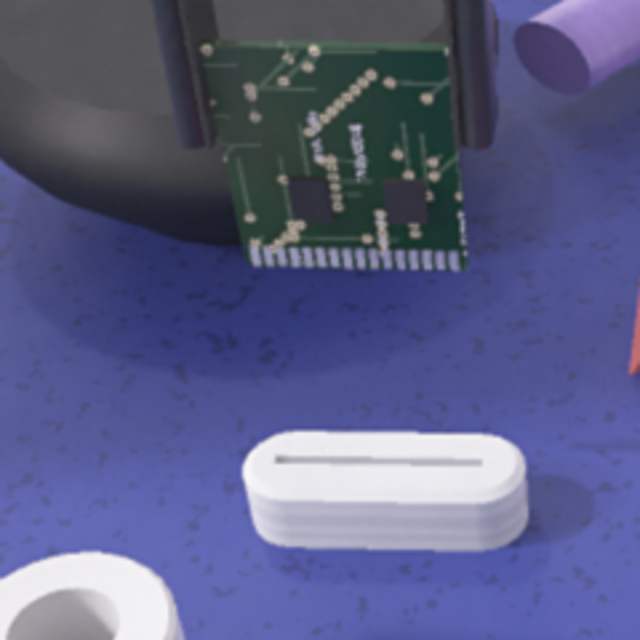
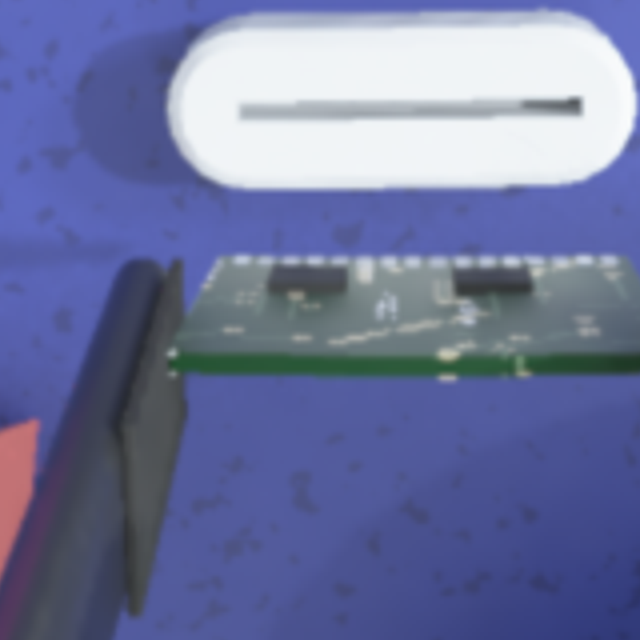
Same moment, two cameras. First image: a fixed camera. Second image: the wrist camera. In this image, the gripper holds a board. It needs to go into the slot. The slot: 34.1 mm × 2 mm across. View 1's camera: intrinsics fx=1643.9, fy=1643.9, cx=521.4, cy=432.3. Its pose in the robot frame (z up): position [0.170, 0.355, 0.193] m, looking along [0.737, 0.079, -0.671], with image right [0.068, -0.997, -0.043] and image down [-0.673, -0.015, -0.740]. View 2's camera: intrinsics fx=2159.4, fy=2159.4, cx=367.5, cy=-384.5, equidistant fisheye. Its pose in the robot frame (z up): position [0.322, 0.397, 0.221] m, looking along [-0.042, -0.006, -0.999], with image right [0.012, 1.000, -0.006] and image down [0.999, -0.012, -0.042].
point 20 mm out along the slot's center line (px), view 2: (413, 151)
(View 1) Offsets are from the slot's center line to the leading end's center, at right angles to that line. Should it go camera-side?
Yes.
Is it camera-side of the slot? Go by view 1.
No.
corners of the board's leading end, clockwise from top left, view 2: (220, 255), (626, 255), (626, 274), (220, 274)
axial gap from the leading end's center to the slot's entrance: 33.9 mm
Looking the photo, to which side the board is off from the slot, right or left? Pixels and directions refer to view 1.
Right
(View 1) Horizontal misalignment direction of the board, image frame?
right
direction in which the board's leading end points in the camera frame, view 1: [0.04, 0.67, 0.74]
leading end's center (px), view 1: (357, 265)
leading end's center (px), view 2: (423, 267)
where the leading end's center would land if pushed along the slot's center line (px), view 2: (416, 178)
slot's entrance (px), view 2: (410, 110)
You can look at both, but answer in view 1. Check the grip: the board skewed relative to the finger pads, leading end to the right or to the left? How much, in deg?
1 degree left
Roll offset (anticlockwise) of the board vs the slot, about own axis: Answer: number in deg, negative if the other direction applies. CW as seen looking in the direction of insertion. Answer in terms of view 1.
-1
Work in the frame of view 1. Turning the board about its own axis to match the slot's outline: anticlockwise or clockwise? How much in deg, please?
1 degree anticlockwise
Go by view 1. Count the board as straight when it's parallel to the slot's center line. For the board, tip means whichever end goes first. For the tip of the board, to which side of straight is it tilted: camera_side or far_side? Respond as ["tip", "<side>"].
["tip", "far_side"]
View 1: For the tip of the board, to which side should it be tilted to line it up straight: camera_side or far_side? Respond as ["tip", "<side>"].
["tip", "camera_side"]
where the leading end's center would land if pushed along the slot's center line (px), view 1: (380, 432)
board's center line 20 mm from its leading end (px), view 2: (424, 311)
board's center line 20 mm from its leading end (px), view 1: (342, 160)
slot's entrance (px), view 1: (377, 461)
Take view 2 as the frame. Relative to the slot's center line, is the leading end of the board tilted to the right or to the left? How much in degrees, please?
1 degree right
